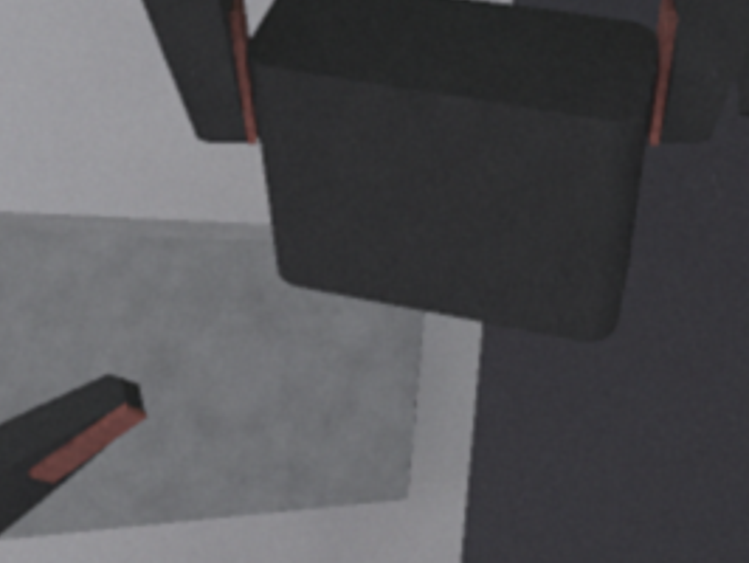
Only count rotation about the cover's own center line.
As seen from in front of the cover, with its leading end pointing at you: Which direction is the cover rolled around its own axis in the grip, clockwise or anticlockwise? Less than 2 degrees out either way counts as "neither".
Anticlockwise
